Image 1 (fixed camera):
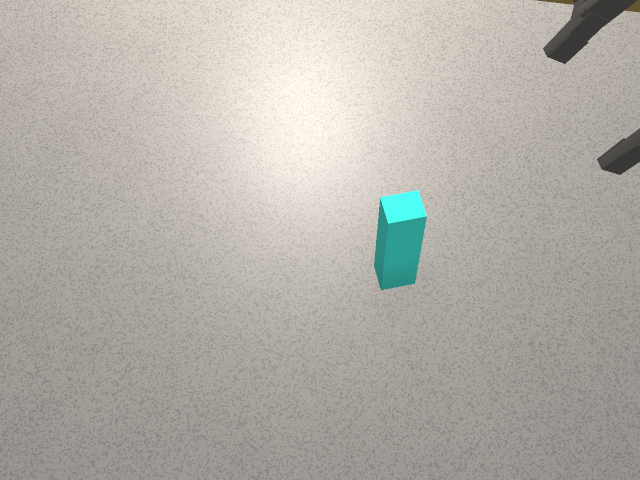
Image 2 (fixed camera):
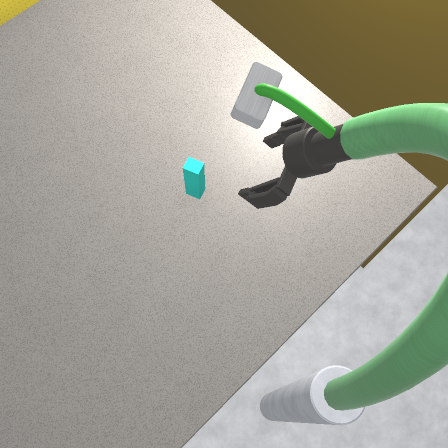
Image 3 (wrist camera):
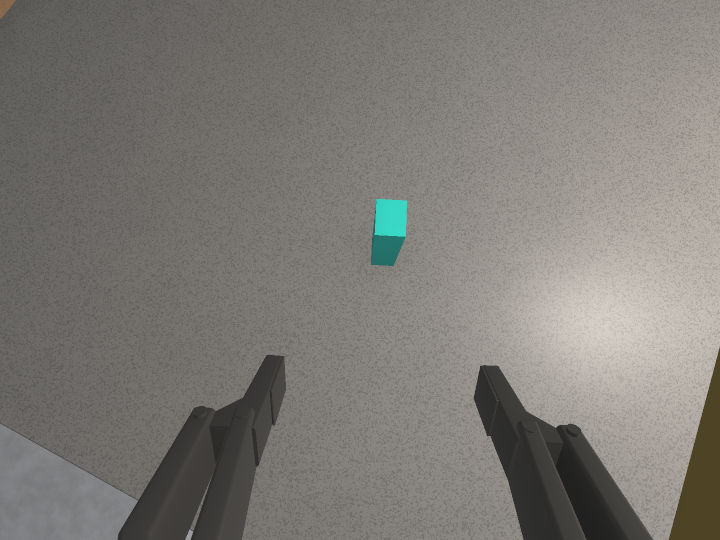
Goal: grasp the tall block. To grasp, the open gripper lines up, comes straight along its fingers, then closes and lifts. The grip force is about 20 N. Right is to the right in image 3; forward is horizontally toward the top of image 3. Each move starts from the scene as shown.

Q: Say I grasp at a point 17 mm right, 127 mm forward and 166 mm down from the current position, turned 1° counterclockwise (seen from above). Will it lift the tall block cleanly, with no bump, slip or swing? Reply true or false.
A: true

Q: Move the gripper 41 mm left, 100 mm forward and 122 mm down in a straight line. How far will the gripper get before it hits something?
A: About 147 mm

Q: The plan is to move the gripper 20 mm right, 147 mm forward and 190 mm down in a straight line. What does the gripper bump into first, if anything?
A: The tall block

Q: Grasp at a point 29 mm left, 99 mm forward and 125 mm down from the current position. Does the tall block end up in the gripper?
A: No.

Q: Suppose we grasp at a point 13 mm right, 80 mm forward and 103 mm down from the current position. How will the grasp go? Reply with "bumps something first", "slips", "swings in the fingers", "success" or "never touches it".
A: never touches it

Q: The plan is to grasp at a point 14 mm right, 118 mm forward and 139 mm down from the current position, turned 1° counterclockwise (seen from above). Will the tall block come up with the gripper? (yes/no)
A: yes

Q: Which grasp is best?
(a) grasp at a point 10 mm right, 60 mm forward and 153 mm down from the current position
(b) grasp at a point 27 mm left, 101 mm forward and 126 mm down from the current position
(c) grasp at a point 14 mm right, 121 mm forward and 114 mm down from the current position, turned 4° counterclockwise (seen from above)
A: (c)
